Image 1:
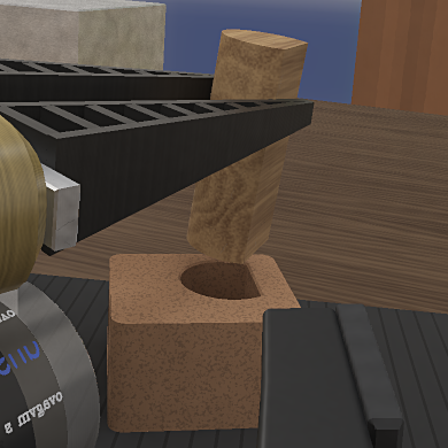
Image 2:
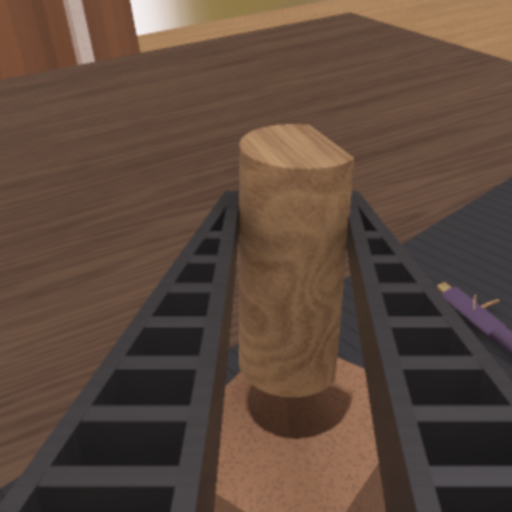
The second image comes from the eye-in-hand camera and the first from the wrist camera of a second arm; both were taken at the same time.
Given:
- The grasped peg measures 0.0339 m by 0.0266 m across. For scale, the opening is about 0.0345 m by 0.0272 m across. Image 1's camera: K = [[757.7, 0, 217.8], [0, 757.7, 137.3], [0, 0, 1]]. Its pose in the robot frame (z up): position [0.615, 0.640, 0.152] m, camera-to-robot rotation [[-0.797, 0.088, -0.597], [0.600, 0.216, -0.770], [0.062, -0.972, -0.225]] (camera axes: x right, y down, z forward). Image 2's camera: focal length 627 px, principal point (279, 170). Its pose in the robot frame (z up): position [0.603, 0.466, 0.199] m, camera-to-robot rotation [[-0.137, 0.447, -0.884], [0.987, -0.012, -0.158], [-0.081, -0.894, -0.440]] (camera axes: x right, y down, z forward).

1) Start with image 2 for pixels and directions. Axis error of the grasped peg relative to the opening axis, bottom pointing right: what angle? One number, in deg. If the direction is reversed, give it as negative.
-6
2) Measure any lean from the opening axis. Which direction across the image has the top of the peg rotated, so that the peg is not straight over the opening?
Right
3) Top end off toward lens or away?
away
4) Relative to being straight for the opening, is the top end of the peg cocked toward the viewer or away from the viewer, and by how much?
Away from the viewer, 2°
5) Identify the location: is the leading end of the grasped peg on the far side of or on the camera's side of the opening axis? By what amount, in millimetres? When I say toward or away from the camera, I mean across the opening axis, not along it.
Far side, 3.2 mm
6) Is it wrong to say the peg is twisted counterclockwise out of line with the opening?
Yes
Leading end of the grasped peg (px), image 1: (231, 242)
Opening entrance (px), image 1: (227, 278)
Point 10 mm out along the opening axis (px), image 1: (229, 252)
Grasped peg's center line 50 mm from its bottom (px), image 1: (256, 113)
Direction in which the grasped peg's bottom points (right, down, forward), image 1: [-0.17, 0.95, 0.27]
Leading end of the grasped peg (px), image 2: (290, 359)
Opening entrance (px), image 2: (298, 394)
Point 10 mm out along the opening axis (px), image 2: (296, 372)
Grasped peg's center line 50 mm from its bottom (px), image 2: (296, 226)
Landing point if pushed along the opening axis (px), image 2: (292, 387)
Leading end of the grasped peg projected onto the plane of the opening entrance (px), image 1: (229, 274)
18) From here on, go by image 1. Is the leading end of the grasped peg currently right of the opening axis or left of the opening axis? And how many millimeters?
Right, 0.8 mm
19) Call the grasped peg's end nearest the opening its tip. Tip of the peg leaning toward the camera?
No
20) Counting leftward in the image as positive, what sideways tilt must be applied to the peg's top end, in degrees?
6°
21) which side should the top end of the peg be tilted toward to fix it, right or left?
left
